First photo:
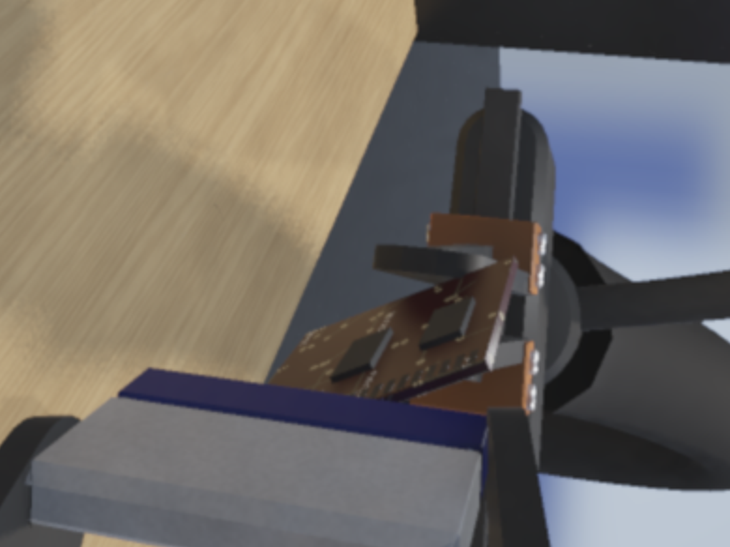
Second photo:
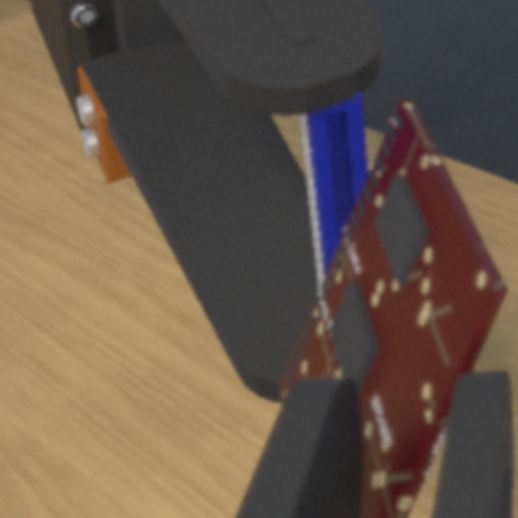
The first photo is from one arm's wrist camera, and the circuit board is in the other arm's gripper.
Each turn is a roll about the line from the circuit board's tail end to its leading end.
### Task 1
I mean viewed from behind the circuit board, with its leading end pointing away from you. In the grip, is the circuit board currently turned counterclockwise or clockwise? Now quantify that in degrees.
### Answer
26.5 degrees clockwise
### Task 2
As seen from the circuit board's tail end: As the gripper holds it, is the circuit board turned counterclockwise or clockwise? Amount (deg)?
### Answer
26.5 degrees clockwise
